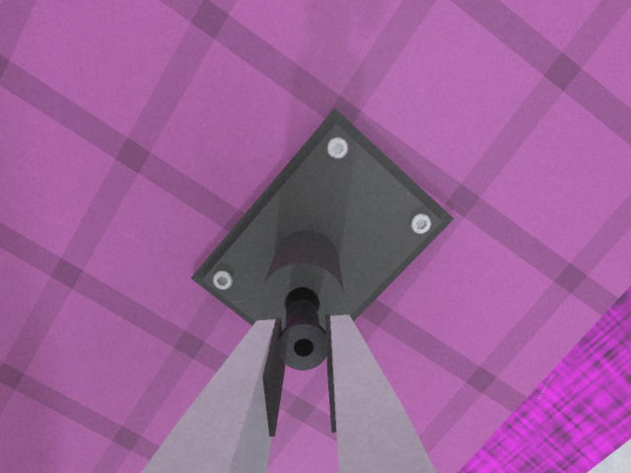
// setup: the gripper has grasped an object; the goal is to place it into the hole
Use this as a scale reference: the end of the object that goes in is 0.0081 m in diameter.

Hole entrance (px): (302, 303)
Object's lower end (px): (301, 314)
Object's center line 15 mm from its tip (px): (303, 343)
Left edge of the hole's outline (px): (285, 302)
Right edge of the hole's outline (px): (319, 305)
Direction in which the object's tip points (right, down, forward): [-0.07, -0.24, 0.97]
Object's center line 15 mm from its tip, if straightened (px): (298, 344)
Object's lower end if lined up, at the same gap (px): (301, 309)
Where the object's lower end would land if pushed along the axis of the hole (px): (302, 308)
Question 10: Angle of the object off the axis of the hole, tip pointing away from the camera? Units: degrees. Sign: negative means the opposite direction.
1
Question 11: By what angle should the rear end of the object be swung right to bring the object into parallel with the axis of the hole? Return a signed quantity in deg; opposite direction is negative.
-4
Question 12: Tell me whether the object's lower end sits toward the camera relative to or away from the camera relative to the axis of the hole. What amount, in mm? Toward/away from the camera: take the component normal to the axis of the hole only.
Away, 1.2 mm
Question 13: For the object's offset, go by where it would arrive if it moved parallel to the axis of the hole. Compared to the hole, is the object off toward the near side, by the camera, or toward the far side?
Toward the far side, 1.2 mm.
